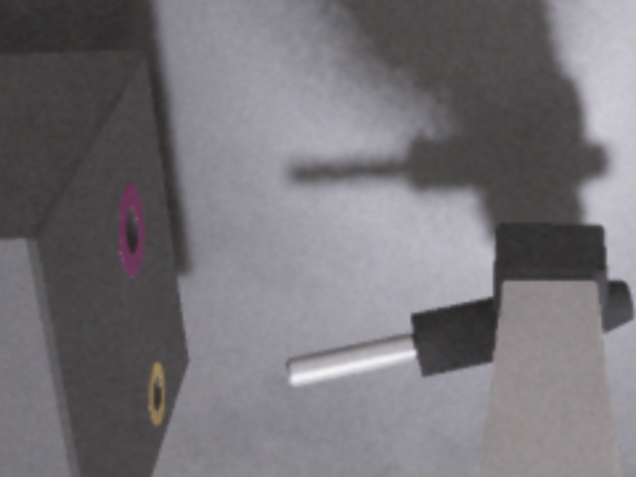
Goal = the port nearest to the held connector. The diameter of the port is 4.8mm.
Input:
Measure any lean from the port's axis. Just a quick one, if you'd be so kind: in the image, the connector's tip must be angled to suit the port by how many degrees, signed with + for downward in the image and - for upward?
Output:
-9.3°
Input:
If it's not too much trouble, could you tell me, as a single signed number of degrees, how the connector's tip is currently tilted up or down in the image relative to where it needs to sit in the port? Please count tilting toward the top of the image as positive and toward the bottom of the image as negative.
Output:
-9.3°
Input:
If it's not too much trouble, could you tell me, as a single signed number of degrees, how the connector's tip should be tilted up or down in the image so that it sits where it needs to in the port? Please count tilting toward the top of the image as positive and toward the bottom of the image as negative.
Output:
+9.3°
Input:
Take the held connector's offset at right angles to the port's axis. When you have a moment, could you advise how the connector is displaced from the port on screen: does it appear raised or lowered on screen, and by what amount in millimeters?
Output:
Raised, 1.9 mm
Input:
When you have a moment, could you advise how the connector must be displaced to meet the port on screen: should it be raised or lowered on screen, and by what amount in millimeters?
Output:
Lowered, 1.9 mm
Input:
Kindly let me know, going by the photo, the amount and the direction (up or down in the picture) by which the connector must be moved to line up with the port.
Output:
Down, 1.9 mm
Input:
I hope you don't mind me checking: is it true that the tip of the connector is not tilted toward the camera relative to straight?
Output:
No
